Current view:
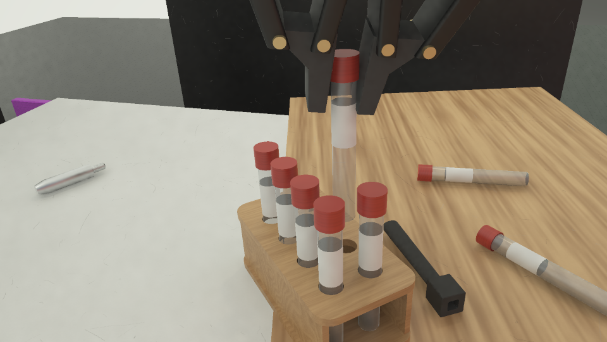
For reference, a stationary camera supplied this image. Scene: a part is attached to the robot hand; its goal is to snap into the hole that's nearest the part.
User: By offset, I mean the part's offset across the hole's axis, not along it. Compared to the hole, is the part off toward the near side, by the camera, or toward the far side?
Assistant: Toward the near side, 1.6 mm.
